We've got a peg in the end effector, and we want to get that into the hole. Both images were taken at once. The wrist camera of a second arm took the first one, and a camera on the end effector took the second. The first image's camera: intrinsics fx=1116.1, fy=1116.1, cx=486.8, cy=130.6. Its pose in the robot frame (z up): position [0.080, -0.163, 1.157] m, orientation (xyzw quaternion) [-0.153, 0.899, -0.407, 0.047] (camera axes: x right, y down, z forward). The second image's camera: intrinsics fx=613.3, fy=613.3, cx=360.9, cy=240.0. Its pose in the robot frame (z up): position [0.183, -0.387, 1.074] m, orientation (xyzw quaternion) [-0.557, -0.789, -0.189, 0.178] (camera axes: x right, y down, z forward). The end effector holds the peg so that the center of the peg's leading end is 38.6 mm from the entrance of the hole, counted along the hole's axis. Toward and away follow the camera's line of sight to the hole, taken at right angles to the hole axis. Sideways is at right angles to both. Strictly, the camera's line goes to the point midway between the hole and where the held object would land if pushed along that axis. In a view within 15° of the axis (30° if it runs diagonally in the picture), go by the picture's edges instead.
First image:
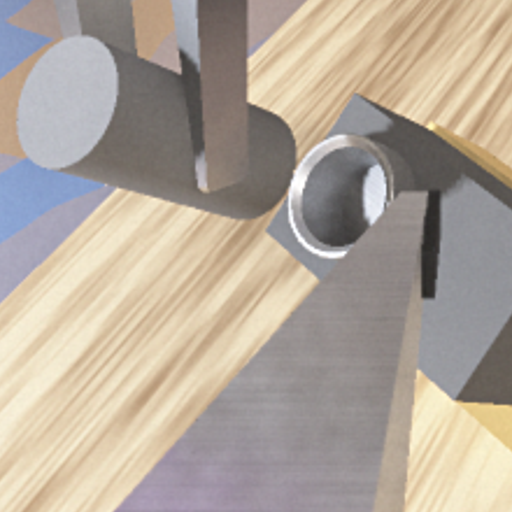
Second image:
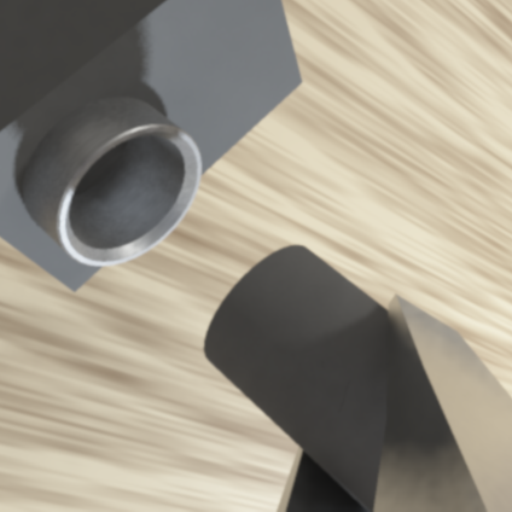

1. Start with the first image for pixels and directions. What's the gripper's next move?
It's lined up and straight, so guide it straight in.
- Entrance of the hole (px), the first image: (338, 194)
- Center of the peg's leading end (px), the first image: (250, 164)
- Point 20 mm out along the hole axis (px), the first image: (295, 180)
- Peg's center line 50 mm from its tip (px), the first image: (100, 113)
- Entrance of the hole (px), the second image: (137, 199)
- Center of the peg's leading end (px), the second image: (261, 305)
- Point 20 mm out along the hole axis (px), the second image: (198, 251)
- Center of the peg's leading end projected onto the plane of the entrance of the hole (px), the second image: (136, 199)
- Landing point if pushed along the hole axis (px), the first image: (338, 194)
